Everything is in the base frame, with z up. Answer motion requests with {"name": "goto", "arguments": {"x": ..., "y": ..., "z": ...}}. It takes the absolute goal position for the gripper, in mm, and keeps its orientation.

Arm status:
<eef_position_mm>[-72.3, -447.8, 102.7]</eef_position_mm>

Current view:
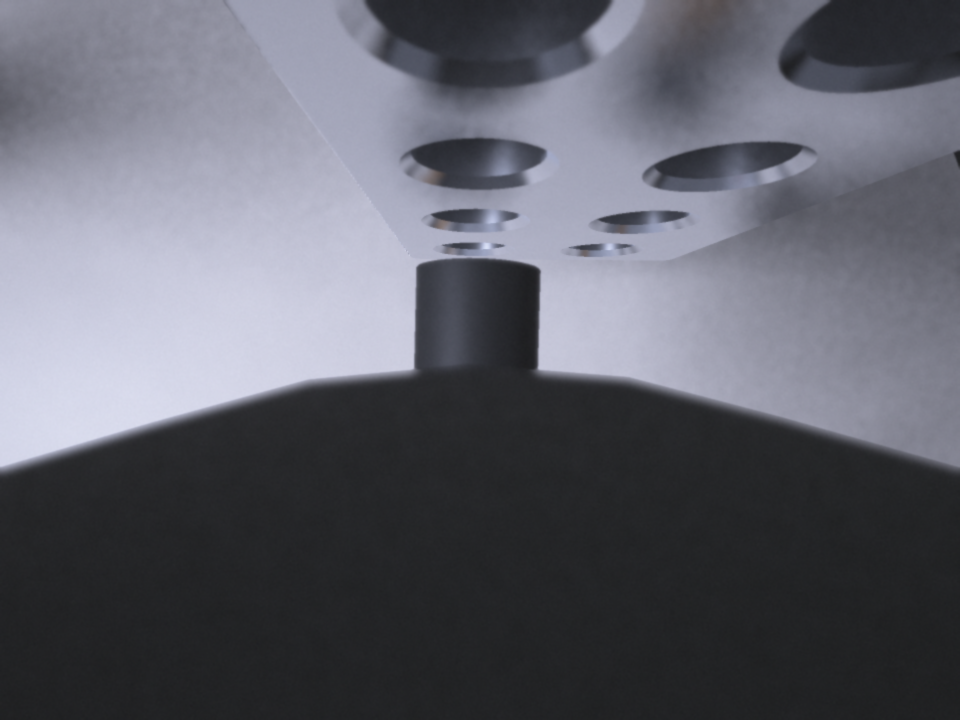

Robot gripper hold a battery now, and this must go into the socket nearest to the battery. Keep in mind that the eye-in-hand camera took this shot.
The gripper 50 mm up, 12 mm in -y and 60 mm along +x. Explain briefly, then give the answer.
Now at [-72.3, -447.8, 102.7]
Move by [60.0, -12.0, 50.0]
x: -72.3 + 60.0 = -12.3
y: -447.8 - 12.0 = -459.8
z: 102.7 + 50.0 = 152.7
Answer: {"name": "goto", "arguments": {"x": -12.3, "y": -459.8, "z": 152.7}}
